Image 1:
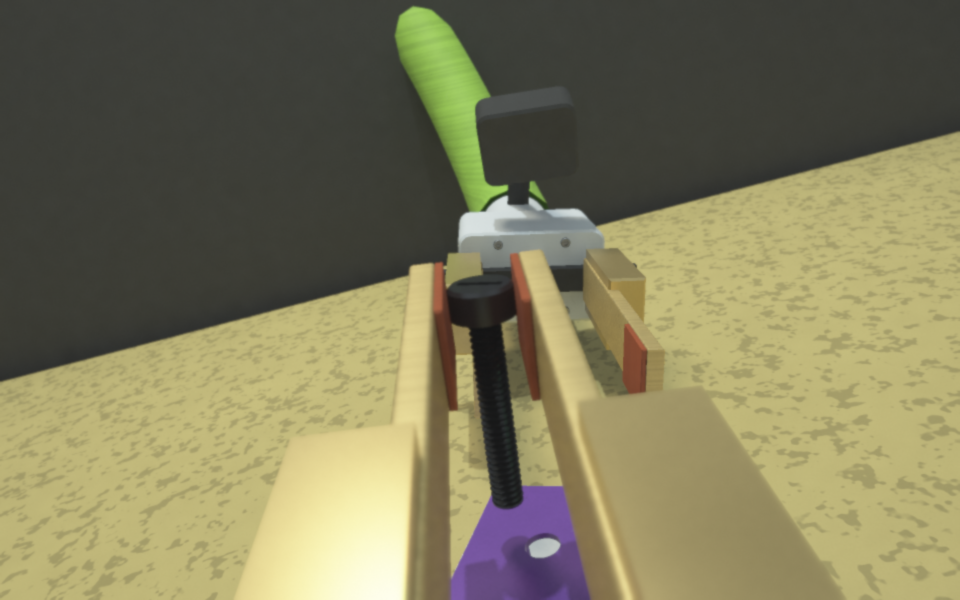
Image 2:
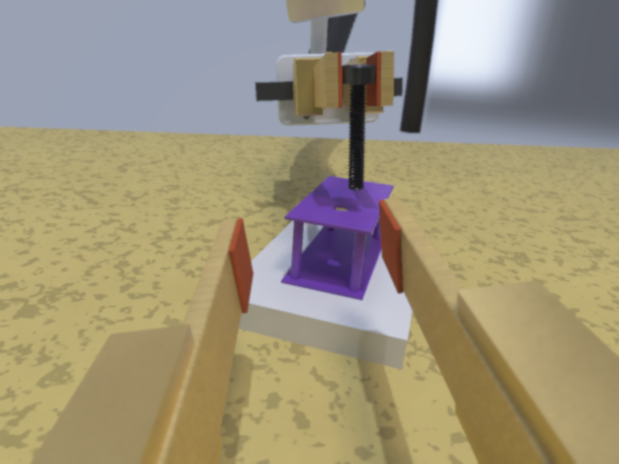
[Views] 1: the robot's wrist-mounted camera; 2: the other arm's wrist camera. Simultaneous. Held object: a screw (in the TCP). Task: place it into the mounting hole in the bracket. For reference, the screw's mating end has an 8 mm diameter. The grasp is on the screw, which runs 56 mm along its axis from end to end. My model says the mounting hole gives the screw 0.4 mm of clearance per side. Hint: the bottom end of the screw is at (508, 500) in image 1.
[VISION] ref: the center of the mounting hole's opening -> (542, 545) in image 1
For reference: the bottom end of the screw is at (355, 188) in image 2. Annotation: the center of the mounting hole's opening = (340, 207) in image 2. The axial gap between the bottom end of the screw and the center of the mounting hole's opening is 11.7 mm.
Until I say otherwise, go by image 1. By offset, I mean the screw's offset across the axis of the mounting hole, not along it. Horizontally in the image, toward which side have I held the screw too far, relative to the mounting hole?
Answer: The left.

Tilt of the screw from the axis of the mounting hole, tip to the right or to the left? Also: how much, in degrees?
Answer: Left, 5.4°

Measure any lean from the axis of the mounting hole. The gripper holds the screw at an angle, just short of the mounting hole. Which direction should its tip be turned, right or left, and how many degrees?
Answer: Right, 5.4 degrees

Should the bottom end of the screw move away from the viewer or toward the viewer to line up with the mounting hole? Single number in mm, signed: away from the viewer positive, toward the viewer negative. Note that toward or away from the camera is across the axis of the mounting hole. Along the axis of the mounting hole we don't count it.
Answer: -4.1

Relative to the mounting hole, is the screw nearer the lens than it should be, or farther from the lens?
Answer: Farther
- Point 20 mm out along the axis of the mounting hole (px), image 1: (526, 475)
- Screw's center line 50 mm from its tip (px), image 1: (482, 308)
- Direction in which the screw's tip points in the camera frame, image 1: [0.13, 0.95, 0.30]
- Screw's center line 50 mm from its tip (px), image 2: (358, 79)
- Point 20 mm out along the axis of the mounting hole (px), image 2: (344, 168)
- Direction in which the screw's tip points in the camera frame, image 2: [0.02, 0.92, 0.39]
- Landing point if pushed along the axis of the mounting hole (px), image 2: (353, 210)
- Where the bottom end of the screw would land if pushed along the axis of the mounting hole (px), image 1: (517, 539)
